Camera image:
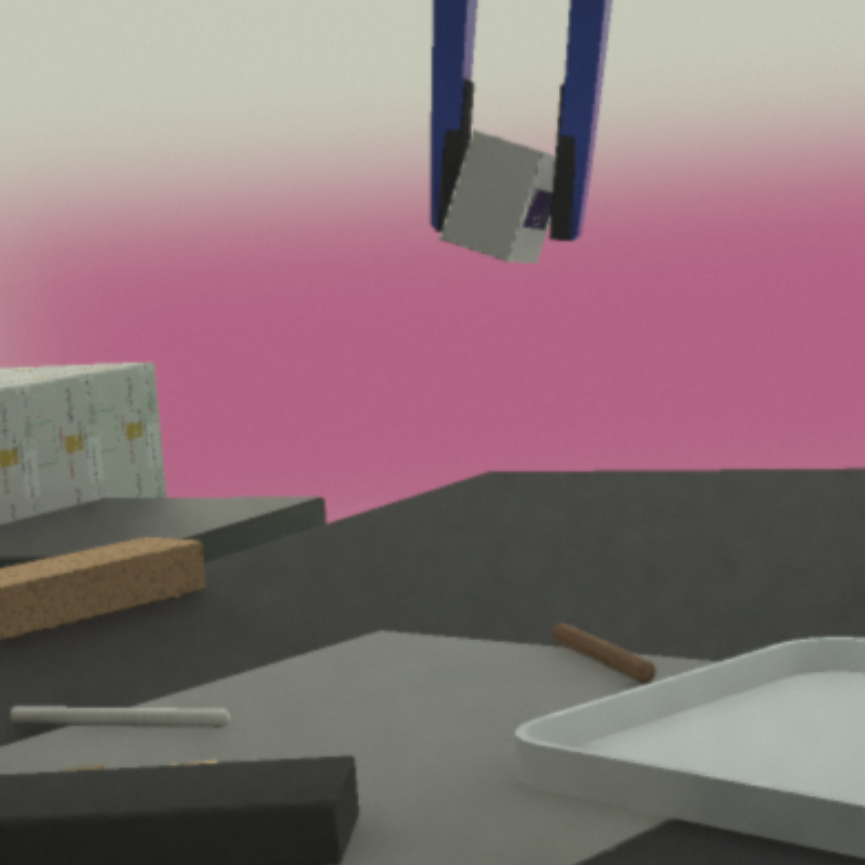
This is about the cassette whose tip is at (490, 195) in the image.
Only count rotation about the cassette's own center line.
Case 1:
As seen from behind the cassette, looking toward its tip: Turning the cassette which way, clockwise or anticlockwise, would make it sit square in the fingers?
Clockwise
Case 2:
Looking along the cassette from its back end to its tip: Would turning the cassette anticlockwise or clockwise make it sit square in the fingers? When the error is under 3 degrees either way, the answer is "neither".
Clockwise
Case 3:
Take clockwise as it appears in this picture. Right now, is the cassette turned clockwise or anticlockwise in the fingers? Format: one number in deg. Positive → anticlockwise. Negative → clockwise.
-14
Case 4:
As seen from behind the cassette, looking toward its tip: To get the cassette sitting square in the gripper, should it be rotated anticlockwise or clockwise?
Clockwise
